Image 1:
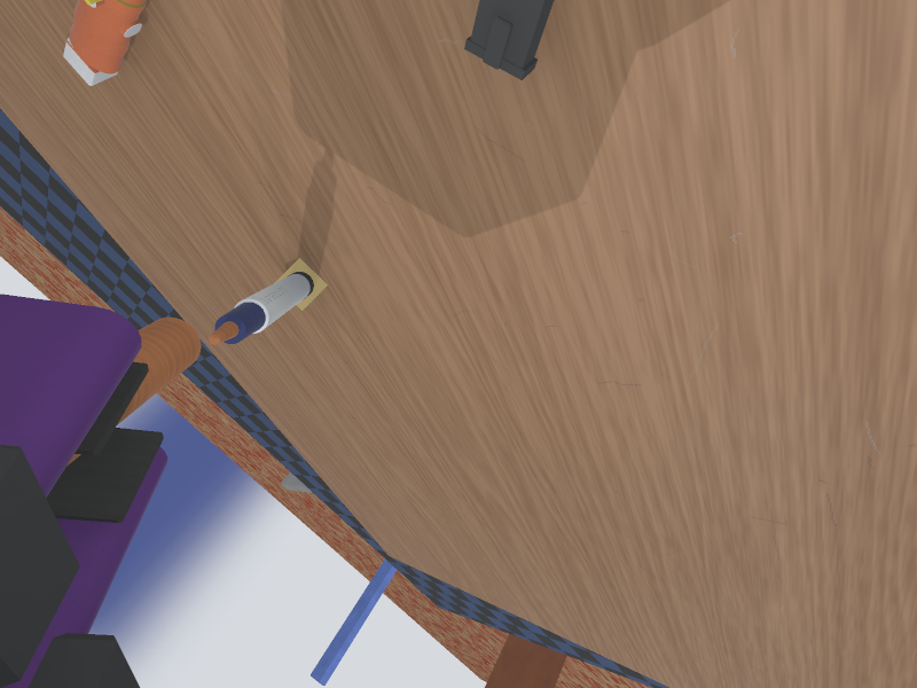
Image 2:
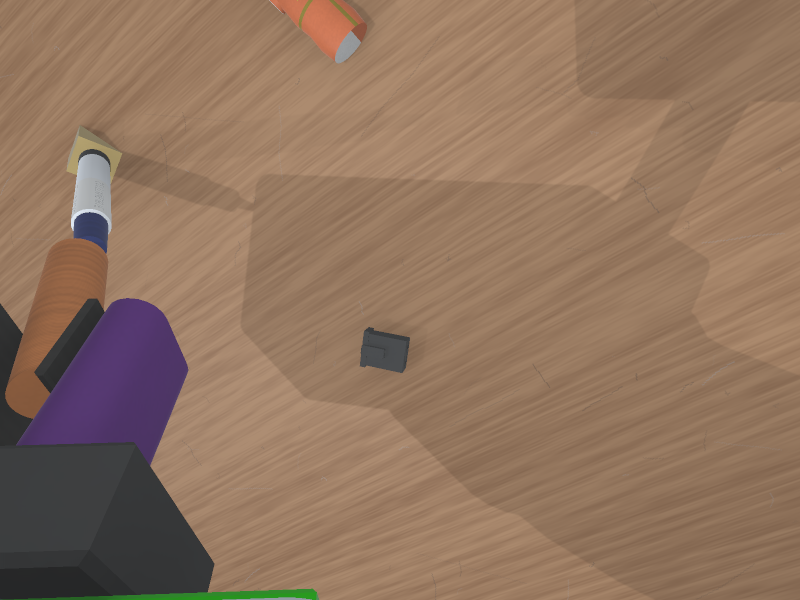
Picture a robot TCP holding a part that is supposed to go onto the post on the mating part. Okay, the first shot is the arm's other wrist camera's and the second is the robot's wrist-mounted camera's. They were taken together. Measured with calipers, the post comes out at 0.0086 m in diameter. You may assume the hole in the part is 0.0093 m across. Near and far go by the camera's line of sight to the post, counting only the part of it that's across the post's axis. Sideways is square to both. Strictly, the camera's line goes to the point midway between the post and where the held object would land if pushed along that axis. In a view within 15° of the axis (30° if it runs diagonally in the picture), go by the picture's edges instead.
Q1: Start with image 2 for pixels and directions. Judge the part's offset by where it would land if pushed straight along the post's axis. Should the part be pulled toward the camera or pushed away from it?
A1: pushed
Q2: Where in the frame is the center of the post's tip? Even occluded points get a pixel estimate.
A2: (89, 267)
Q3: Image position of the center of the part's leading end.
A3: (78, 260)
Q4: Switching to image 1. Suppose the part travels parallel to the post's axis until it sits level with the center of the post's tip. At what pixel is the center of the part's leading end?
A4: (188, 334)
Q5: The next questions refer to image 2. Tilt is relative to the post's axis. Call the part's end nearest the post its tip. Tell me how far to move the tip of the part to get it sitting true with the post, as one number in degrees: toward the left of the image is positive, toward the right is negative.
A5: 3°
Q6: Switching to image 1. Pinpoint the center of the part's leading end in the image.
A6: (173, 342)
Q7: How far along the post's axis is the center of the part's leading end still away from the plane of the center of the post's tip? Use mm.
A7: 7.4 mm
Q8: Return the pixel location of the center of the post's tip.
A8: (214, 339)
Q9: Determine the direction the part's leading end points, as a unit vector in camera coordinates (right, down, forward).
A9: [-0.04, -0.30, 0.95]
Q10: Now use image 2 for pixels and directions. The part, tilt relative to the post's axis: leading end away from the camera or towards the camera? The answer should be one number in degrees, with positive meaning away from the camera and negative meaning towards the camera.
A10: -2
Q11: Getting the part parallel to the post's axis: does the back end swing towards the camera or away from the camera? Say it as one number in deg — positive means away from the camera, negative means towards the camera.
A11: -2
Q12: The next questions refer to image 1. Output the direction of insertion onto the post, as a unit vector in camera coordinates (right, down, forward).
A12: [-0.04, -0.25, 0.97]
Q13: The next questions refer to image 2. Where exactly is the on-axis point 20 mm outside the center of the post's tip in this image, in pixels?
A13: (87, 309)
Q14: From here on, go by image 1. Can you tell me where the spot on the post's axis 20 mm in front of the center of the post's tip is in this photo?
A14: (174, 364)
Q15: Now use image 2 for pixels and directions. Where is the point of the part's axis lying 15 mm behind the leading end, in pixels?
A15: (71, 294)
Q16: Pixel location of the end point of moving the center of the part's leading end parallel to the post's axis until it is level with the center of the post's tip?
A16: (79, 246)
